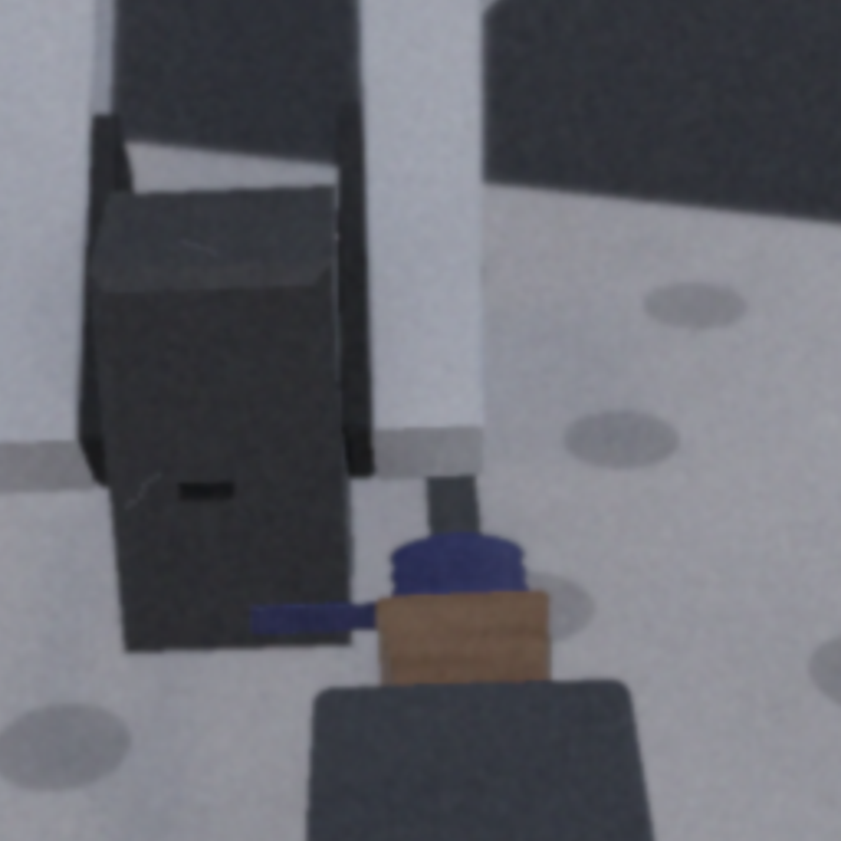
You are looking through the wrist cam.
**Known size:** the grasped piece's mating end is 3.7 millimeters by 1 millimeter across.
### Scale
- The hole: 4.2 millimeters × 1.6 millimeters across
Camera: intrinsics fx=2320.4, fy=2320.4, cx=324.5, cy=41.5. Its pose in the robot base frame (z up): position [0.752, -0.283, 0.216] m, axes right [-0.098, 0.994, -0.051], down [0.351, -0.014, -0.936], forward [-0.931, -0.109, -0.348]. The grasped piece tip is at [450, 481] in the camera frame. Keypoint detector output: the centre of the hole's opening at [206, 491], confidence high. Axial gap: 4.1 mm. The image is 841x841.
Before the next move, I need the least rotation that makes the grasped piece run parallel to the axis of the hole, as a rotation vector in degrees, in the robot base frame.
[0, 1, -1]

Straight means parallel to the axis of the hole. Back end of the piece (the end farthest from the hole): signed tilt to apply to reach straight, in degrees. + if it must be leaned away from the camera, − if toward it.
2°

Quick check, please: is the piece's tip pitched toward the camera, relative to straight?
No

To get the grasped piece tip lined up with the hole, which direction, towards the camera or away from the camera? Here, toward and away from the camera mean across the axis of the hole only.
away

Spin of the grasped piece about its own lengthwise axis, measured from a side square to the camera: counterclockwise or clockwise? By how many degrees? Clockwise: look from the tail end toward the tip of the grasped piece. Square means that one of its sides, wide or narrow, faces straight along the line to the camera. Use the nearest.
clockwise, 2 deg

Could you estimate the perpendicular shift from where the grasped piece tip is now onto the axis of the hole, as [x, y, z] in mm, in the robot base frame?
[1.5, -18.2, -2.5]

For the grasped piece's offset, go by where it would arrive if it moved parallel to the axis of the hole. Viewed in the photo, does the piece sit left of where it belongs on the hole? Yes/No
No

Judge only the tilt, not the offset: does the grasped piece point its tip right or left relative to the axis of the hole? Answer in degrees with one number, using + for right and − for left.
-1

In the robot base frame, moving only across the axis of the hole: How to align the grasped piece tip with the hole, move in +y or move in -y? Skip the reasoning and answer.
-y

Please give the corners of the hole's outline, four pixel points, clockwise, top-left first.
[178, 483], [234, 481], [235, 499], [179, 501]

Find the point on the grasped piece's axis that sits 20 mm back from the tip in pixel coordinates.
[463, 630]

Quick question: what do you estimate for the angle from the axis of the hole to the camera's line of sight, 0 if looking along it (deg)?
30 deg

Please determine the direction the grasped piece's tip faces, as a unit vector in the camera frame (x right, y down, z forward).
[0.01, -0.30, 0.95]

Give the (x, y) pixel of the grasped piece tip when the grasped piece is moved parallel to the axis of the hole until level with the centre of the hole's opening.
[449, 453]
